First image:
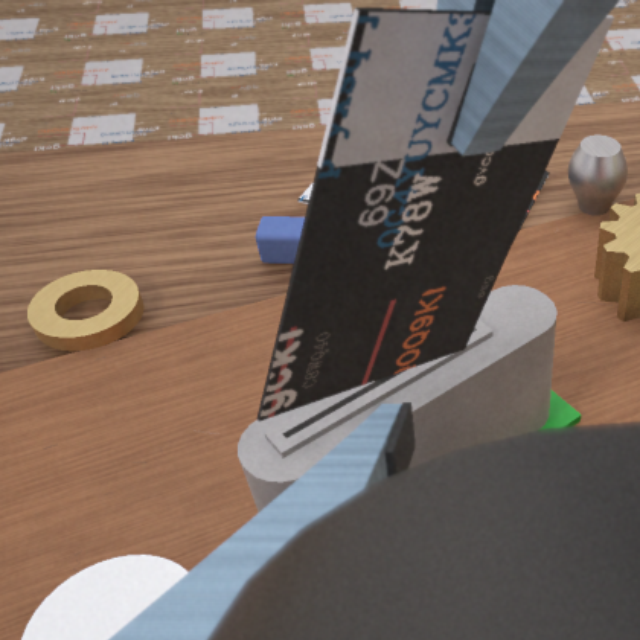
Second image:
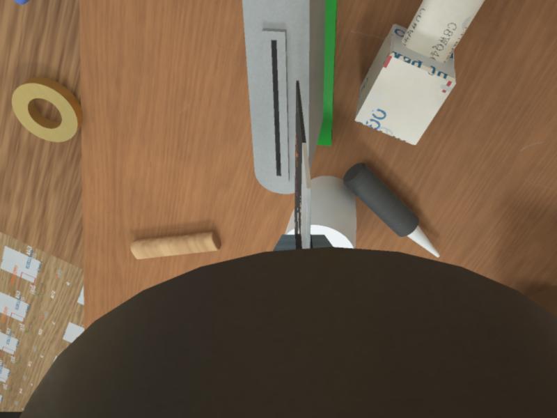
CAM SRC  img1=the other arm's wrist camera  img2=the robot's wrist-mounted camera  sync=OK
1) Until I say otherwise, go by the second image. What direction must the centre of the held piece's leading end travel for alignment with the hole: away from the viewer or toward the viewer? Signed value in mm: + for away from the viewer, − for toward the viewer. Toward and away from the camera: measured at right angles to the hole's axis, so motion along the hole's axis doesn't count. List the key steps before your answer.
The second image: tip at (296, 159), hole at (276, 114)
The first image: tip at (371, 380), hole at (386, 378)
Let g be the gap along the axis, d the offset away from the second image's camera, and s the offset to the right in the second image
s ≈ 11.4 mm
In the second image it looks 11.9 mm out along the axis: 0.56 g + 0.83 d - 0.04 s = 11.9
In the first image it looks -0.1 mm out along the axis: 0.68 g - 0.17 d - 0.71 s = -0.1
Solving: g = 13.2 mm, d = 6.0 mm
Answer: -6.0
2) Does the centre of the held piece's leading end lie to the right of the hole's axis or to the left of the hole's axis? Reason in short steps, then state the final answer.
Tip at (296, 159), hole at (276, 114)
Gap along the axis ≈ 13.1 mm
Pushed straight in, it lands at (302, 137)
Its miss has a component of 32.1 px to the right
Scale that way ≈ 2.83 px/mm
Offset = 32.1 / 2.83 = 11.3 mm
Answer: right
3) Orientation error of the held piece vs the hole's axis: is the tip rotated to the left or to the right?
left
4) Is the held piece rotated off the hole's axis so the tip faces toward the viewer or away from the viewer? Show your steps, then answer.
Tip at (296, 159)
50 mm back along its center line: (301, 227)
If it were straight, that would be at (266, 266)
The difference has a component of 40.1 px toward the viewer
At about 2.56 px/mm, that's 40.1 / 2.56 = 15.7 mm
Its tail end leans asin(15.7 / 50) = 18° that way, so its tip points away from the viewer
Answer: away
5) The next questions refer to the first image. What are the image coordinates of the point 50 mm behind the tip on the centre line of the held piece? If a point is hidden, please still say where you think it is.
(436, 198)
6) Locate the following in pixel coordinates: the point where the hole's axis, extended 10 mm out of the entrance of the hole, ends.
(382, 349)
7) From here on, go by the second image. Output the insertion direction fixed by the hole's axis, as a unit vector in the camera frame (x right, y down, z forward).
[0.19, -0.65, 0.73]
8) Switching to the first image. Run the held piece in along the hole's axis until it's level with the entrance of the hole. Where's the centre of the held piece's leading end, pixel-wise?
(377, 419)
